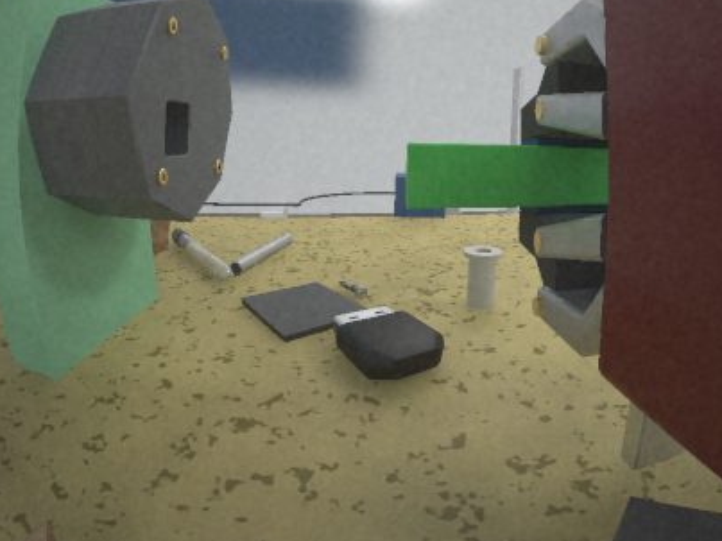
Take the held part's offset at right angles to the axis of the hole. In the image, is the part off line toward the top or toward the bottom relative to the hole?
Toward the bottom
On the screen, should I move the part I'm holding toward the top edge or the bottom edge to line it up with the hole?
top
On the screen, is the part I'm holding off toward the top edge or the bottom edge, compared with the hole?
bottom
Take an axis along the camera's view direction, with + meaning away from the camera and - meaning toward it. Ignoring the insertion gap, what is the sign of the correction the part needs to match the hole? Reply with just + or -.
+
